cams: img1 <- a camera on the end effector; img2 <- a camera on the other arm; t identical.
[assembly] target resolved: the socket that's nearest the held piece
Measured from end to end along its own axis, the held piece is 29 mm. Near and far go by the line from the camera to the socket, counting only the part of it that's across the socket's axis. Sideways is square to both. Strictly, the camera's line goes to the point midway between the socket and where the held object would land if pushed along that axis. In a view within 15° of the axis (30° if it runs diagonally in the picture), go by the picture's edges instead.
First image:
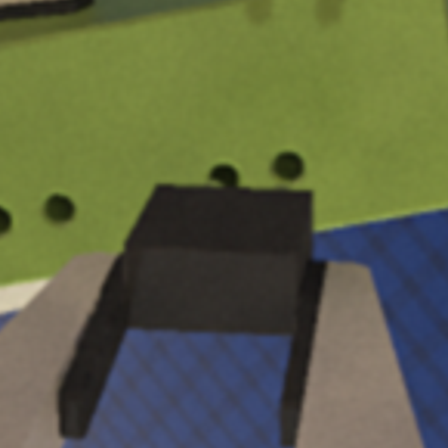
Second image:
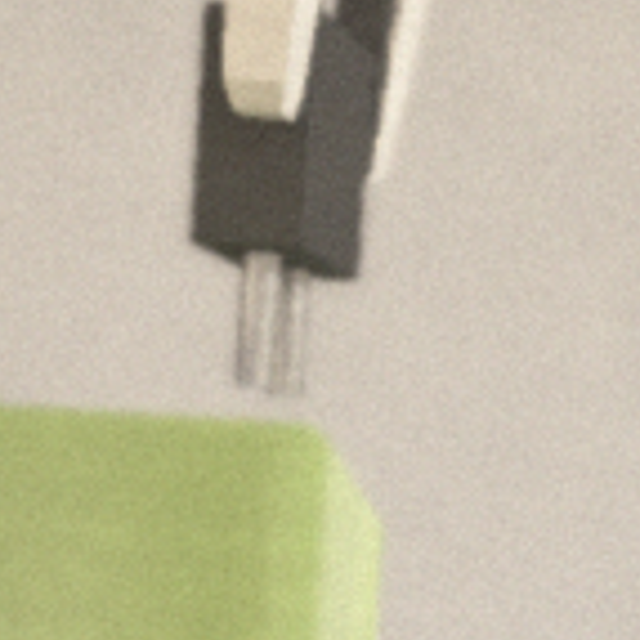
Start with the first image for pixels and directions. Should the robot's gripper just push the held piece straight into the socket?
Not yet. Roll the held piece 13° counterclockwise, as seen from its tail end. Then guide it straight in.
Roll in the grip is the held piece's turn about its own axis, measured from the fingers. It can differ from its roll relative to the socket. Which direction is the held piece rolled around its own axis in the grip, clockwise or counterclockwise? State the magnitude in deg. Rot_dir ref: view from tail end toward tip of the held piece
0°
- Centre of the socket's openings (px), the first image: (256, 173)
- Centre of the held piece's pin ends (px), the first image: (247, 194)
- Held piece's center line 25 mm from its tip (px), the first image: (216, 277)
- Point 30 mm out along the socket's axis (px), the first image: (222, 265)
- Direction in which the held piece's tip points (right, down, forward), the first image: [0.02, -0.36, 0.93]
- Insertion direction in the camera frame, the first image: [0.02, -0.36, 0.93]
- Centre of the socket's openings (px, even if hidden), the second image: (266, 501)
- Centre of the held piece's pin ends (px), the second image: (269, 391)
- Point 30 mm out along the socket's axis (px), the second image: (289, 125)
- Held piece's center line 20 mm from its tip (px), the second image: (285, 140)
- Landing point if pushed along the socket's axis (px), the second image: (263, 501)
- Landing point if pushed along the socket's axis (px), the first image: (255, 170)
